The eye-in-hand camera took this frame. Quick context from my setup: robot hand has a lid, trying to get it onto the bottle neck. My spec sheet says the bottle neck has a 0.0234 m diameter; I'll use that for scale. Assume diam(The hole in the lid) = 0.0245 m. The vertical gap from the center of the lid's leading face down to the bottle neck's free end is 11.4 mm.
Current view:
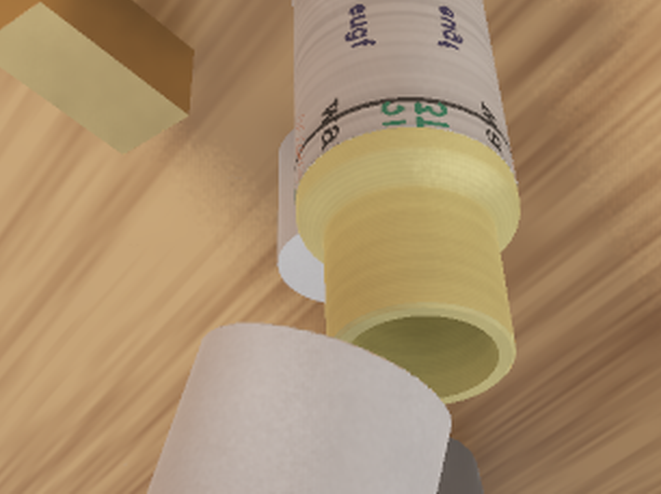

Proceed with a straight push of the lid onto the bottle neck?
Not yet. Swing the lid's back end 18° right and 9° toward the camera, pivoting on its leading end. Shift the lid 12 mm right and 14 mm away from the camera. Then guide it straight on.
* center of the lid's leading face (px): [323, 385]
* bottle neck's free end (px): [421, 359]
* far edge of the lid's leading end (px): [336, 432]
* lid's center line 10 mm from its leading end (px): [297, 474]
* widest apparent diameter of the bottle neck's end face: 182 px
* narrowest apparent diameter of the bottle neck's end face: 98 px
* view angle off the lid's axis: 70°
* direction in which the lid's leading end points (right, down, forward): [0.32, -0.75, 0.59]
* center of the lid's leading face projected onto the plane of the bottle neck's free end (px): [321, 296]
